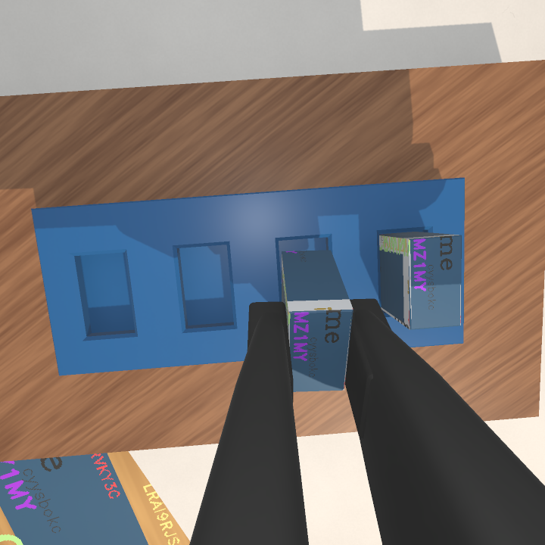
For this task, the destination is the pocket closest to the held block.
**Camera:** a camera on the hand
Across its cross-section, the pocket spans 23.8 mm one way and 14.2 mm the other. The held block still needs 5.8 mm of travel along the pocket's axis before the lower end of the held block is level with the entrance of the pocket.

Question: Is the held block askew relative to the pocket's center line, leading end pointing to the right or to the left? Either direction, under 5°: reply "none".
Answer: none
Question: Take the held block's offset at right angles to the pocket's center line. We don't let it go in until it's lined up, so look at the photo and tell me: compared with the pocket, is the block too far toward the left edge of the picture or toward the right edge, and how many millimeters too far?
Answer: Toward the left edge, 1.0 mm
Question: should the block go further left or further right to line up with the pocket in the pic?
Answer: further right
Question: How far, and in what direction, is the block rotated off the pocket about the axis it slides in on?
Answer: 2 degrees clockwise
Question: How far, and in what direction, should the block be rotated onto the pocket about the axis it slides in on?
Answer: 2 degrees counterclockwise
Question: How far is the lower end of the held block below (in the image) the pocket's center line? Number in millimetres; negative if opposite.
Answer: 0.9
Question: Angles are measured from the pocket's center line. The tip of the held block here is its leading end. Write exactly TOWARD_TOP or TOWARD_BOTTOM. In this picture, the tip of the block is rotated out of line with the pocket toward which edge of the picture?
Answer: TOWARD_TOP
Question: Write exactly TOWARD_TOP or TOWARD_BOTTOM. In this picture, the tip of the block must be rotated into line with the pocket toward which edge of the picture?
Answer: TOWARD_BOTTOM
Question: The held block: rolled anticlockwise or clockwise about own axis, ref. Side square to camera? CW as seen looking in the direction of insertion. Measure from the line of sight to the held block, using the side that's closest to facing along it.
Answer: Clockwise
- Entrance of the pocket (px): [305, 280]
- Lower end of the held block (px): [304, 286]
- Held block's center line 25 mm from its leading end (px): [317, 347]
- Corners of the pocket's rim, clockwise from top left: [278, 240], [328, 237], [332, 318], [284, 322]
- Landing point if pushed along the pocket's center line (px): [302, 283]
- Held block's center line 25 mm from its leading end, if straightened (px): [319, 308]
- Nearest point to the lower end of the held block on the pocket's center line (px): [308, 283]
